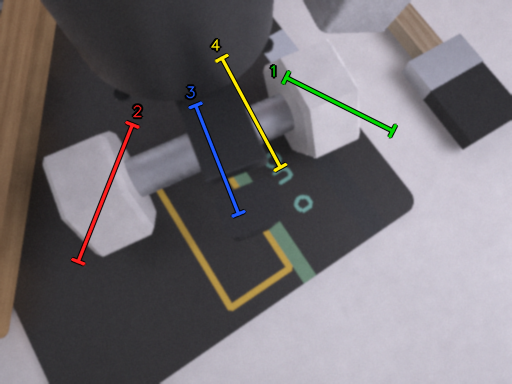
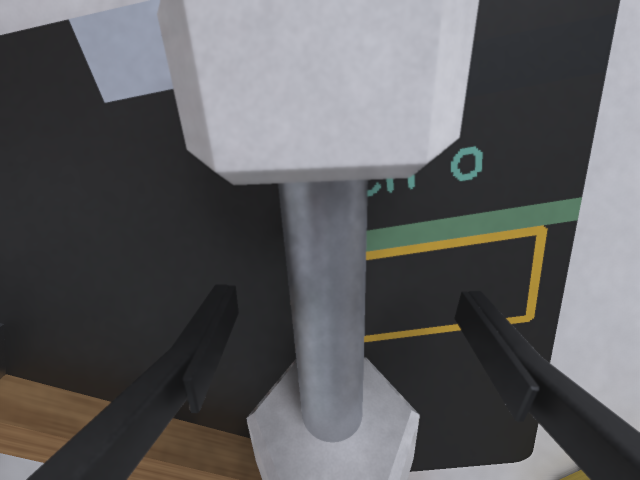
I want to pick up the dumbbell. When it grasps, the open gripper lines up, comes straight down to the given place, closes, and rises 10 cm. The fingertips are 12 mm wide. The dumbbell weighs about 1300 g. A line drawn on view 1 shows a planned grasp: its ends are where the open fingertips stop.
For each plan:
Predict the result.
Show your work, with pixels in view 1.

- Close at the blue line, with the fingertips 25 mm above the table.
Open fingertips: [195, 105] and [238, 213]
Way in: clear.
The fingers overlap it by 17 mm from their tips.
Width at the pads: 24 mm
Once gripped, the pads press on it head-on.
Weight: about 1300 g
Center of mass: [211, 144], 0 mm horizontally from the middle of where it's gripped
The pads can hold that.
Answer: It's held firmly, and lifts cleanly.
